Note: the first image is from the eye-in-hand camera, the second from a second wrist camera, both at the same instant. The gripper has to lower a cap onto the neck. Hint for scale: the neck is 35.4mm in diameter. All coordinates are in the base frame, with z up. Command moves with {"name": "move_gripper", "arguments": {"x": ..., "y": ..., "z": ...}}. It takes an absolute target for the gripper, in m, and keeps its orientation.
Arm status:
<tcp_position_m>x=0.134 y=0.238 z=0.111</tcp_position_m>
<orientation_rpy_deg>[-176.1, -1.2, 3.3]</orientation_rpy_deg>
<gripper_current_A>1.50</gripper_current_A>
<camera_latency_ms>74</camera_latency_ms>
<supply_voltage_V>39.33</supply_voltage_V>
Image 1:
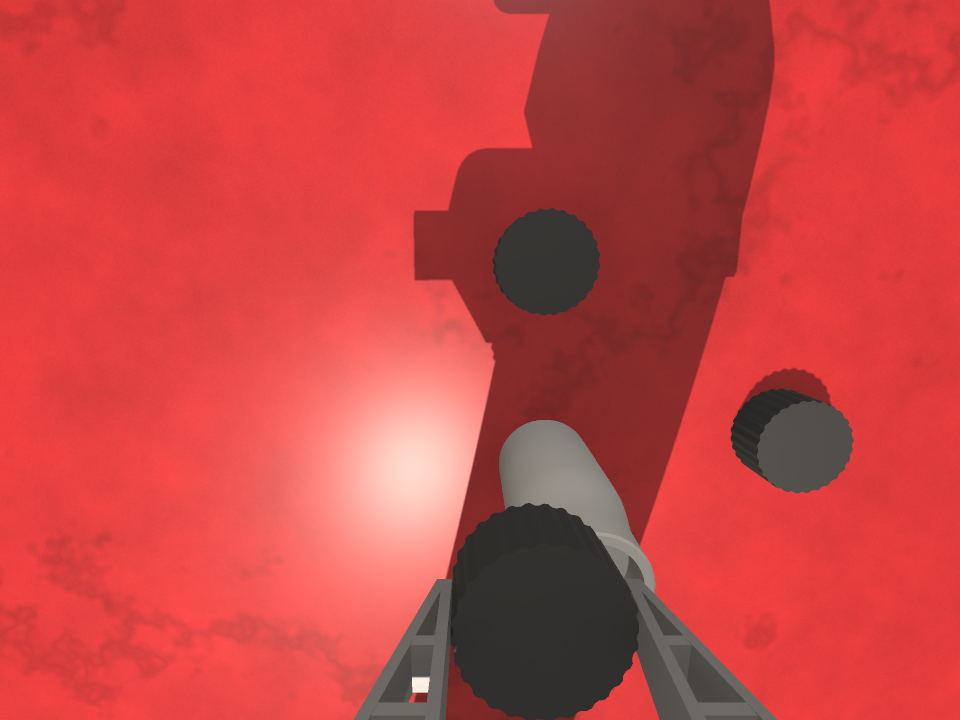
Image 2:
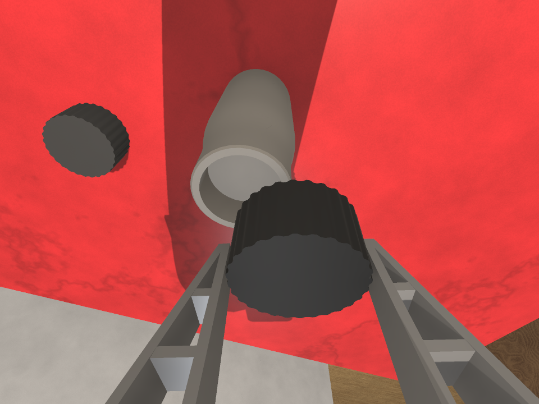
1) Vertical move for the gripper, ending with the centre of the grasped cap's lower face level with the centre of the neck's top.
{"name": "move_gripper", "arguments": {"x": 0.134, "y": 0.238, "z": 0.103}}
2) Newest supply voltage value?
39.33 V
